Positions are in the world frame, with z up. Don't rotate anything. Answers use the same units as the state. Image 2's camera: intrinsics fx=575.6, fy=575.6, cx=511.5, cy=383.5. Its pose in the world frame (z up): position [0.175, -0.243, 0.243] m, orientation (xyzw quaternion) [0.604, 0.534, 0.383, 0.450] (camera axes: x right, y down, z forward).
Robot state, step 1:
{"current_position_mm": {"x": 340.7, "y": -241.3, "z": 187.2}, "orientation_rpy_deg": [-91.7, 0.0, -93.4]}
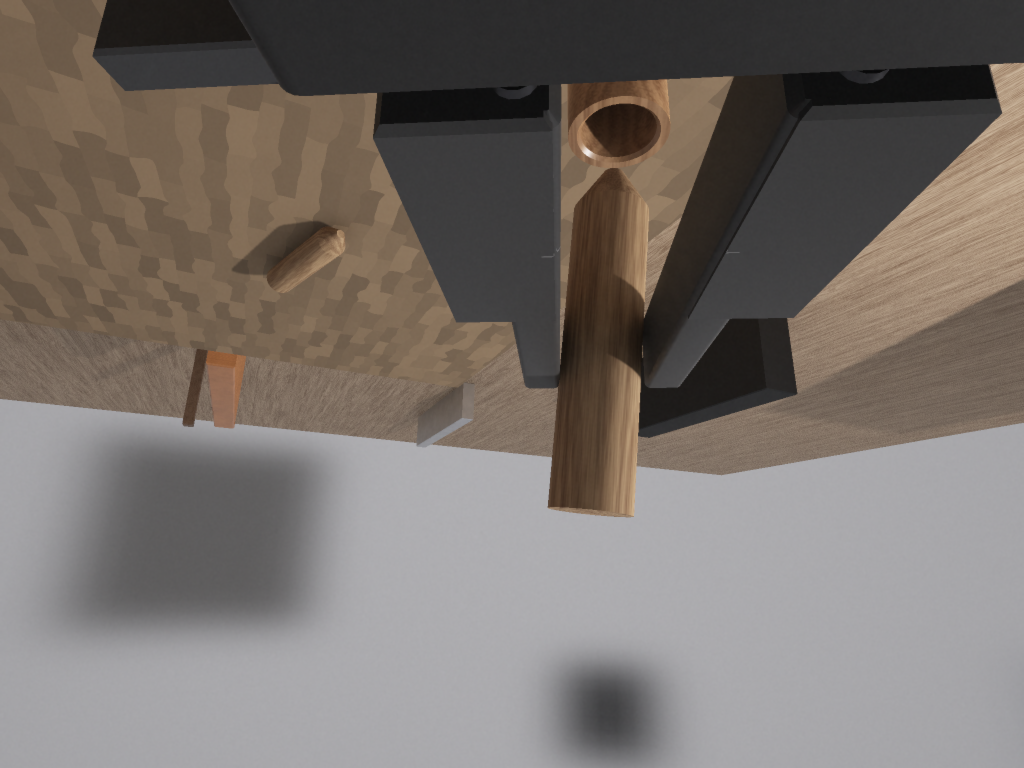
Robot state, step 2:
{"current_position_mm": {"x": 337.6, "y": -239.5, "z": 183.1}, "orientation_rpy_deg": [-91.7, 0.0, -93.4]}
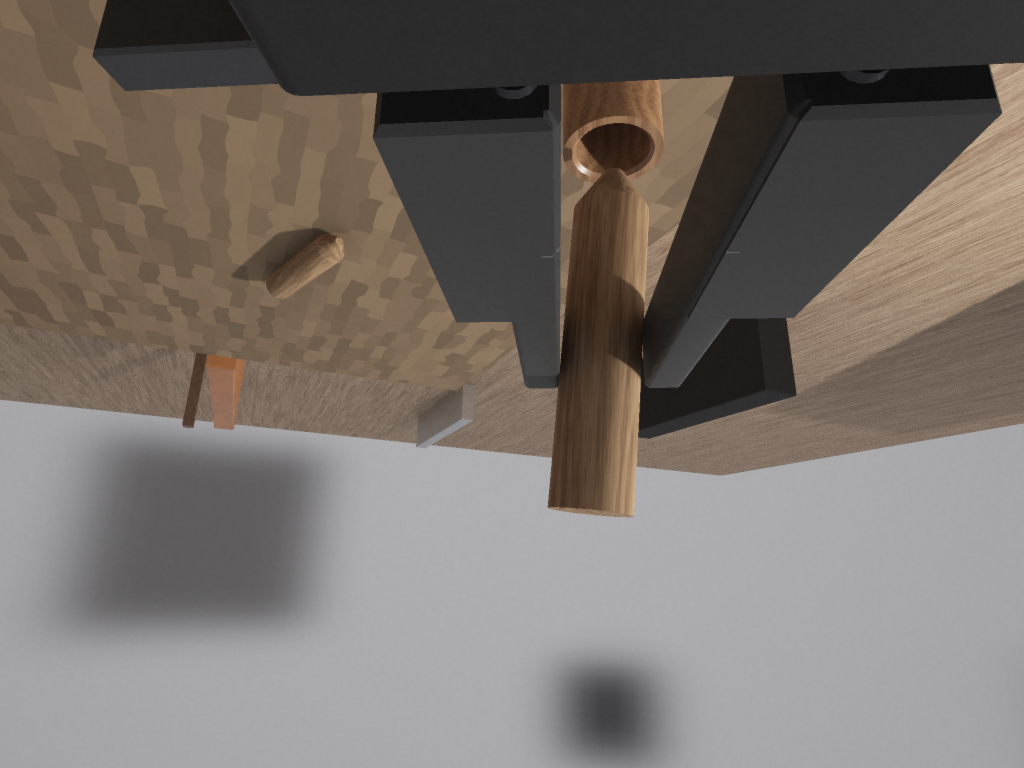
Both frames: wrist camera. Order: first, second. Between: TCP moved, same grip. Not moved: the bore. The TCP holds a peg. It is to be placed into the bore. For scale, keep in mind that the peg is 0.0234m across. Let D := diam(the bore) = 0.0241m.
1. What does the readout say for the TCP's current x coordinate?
337.6
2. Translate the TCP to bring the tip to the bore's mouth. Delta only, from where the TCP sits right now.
{"x": -0.2, "y": 0.0, "z": -8.0}
